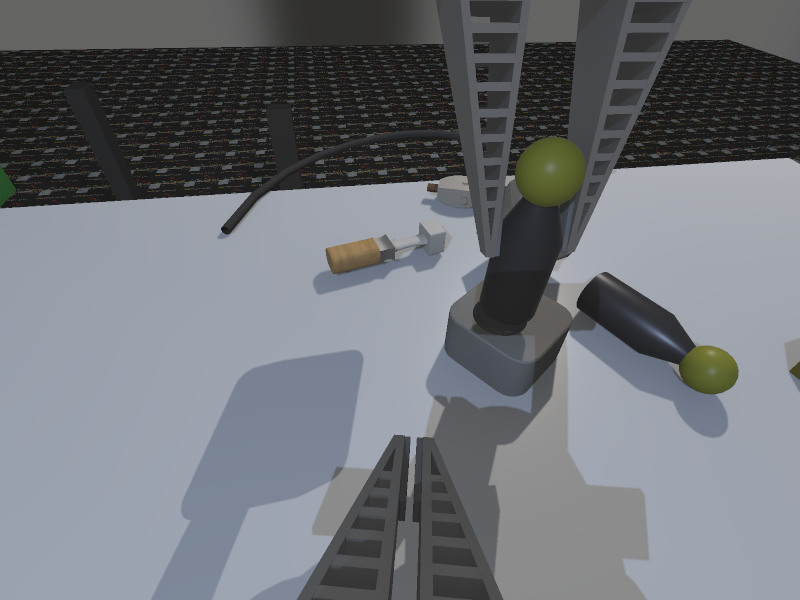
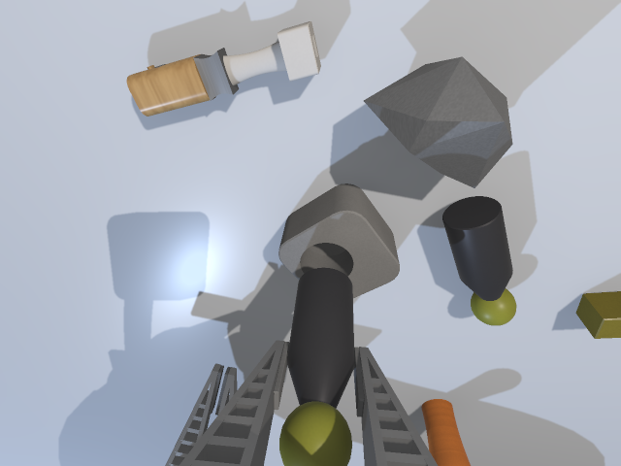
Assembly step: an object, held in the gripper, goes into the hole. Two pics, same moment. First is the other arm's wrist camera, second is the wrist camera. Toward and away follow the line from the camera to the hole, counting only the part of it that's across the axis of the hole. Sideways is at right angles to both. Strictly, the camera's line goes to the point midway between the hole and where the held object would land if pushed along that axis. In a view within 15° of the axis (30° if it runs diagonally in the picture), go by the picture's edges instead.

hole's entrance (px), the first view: (499,315)
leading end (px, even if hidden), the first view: (507,304)
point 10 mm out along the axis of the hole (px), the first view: (504,300)
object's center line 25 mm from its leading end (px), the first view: (520,262)
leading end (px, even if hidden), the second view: (325,286)
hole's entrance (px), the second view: (326,264)
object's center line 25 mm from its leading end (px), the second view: (322,333)
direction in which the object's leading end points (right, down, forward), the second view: [0.08, -0.61, 0.78]
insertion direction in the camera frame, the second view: [0.08, -0.58, 0.81]
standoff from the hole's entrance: 0.0112 m
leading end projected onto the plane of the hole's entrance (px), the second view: (326,270)
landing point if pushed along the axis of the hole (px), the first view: (502,321)

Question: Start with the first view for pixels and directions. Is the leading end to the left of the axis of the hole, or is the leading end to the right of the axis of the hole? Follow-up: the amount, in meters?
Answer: 0.0019 m right

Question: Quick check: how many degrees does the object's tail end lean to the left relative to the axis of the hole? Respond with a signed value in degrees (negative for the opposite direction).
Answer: -1

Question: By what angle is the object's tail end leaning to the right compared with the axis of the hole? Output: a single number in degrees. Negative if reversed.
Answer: +1

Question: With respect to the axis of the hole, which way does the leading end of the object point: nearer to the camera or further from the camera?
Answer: further

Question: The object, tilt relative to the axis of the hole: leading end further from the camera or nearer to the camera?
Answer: further

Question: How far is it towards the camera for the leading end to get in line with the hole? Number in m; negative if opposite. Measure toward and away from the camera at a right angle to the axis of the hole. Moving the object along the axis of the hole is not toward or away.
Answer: -0.0034

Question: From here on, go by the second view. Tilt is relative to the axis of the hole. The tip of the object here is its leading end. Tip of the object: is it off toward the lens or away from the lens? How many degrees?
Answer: Toward the lens, 3°

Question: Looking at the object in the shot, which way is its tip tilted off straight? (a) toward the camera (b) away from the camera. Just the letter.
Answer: a
